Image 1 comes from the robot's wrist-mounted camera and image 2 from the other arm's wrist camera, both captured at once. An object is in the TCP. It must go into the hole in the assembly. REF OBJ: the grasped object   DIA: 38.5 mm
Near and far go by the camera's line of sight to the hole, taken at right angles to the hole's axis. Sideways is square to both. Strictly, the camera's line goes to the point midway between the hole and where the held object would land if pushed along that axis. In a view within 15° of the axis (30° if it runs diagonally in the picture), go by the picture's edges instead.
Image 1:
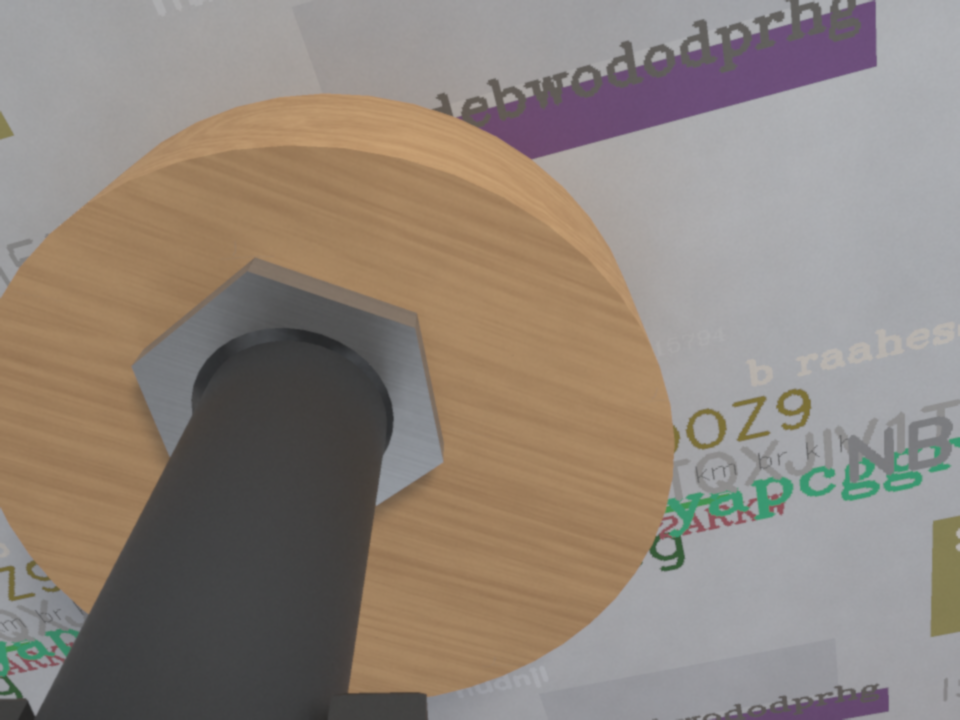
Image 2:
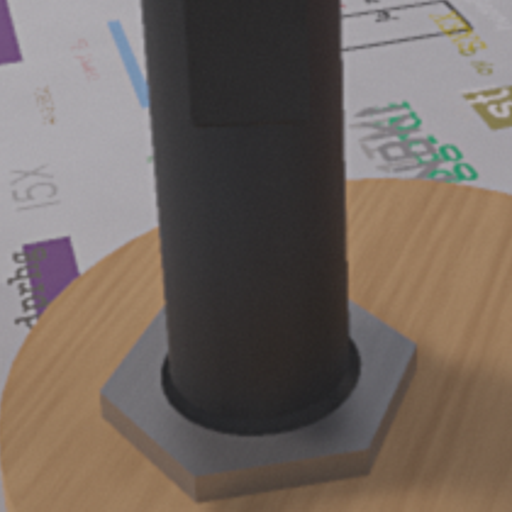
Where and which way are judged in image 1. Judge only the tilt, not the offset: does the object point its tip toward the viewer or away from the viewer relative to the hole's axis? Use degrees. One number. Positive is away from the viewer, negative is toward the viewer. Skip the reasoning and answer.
0
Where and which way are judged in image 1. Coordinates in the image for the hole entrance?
[293, 416]
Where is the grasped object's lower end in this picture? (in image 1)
[295, 419]
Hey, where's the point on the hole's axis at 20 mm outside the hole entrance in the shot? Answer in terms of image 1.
[274, 475]
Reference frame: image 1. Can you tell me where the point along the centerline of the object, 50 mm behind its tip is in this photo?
[238, 600]
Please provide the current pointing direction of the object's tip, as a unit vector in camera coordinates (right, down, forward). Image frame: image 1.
[-0.01, -0.51, 0.86]
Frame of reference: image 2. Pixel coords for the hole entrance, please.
[261, 367]
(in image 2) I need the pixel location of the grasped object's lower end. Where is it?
[260, 358]
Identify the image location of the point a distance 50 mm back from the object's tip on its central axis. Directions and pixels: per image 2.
[249, 153]
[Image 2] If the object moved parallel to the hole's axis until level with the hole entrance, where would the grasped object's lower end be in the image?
[260, 364]
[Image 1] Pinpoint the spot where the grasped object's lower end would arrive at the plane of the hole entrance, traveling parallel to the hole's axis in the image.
[297, 415]
